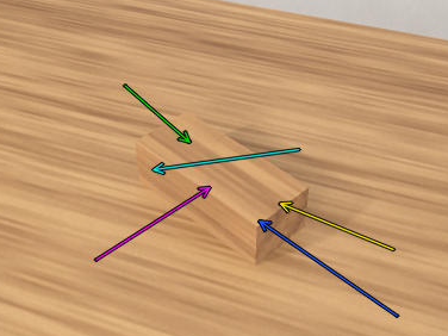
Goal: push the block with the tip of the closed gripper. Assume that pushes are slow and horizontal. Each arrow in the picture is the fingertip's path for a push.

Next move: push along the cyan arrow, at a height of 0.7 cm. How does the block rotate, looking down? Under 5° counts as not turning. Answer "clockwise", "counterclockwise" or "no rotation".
counterclockwise
